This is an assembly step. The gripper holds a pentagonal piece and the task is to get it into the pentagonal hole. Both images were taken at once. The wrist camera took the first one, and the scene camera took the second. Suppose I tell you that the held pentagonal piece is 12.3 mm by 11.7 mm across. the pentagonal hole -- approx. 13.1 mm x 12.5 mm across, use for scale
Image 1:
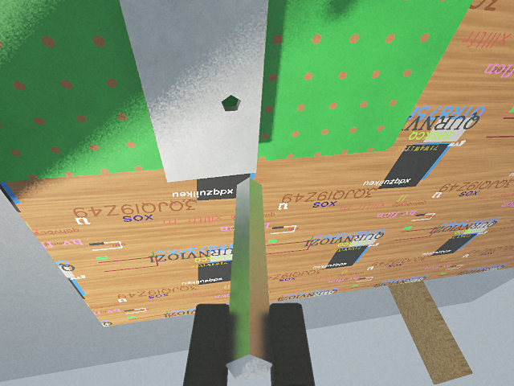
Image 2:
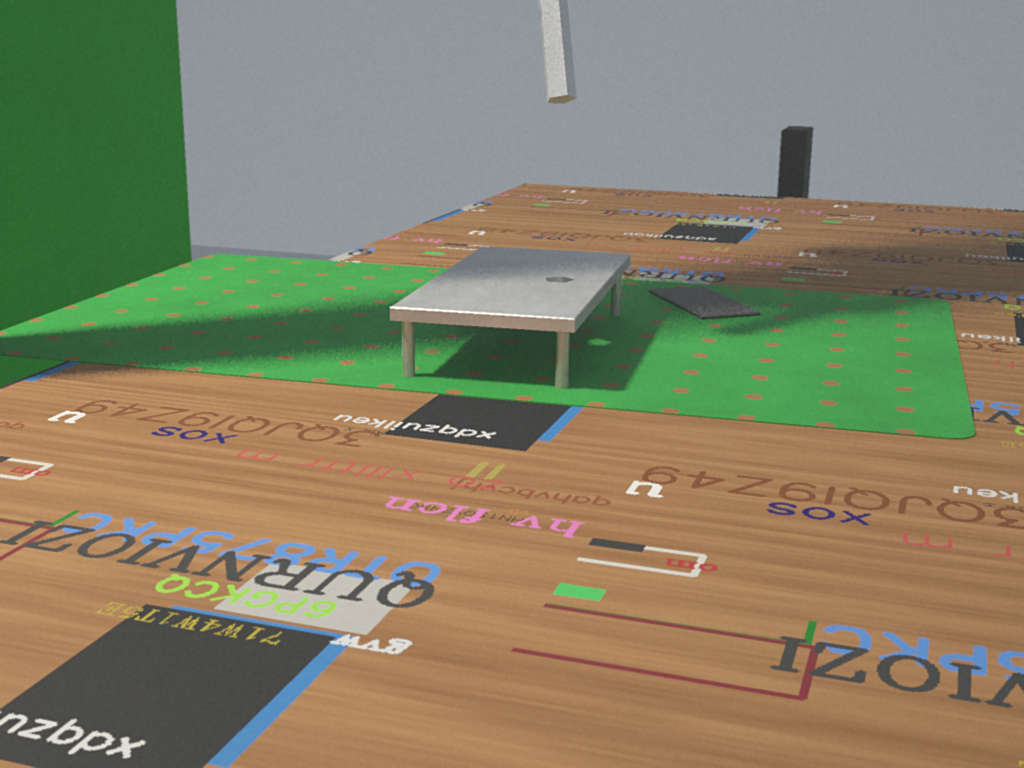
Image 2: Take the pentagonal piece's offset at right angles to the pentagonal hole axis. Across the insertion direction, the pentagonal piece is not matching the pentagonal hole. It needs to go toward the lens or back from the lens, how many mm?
Toward the lens, 3.8 mm.
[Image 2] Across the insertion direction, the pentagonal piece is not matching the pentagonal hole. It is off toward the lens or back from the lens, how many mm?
Back from the lens, 3.8 mm.
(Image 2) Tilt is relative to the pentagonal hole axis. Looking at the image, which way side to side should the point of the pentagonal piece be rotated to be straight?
Left
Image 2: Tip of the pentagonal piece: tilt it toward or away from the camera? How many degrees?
Away, 20°
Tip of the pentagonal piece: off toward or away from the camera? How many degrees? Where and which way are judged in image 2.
Toward, 20°
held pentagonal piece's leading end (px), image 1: (249, 188)
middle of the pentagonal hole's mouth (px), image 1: (231, 104)
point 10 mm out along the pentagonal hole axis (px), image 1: (233, 113)
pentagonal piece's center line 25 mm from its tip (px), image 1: (249, 219)
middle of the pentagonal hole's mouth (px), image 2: (559, 279)
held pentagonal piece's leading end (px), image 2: (561, 99)
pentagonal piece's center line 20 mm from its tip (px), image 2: (556, 52)
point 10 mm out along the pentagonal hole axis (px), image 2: (559, 256)
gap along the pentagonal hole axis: 75.1 mm
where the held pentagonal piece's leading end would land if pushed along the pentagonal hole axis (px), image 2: (557, 277)
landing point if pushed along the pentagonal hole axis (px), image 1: (229, 99)
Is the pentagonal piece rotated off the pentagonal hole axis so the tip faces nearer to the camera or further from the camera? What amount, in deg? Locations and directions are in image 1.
20 degrees further
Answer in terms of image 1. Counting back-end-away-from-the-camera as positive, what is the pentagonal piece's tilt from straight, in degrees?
-20 degrees
